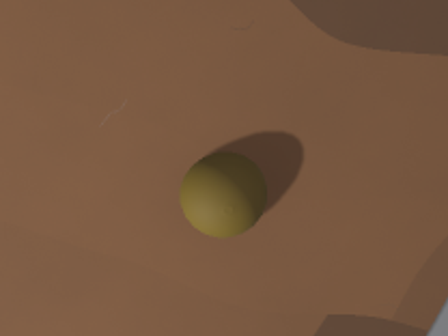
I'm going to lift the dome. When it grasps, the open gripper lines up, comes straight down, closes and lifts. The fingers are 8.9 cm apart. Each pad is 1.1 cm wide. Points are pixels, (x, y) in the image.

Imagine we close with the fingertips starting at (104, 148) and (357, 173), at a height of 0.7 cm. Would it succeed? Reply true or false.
false
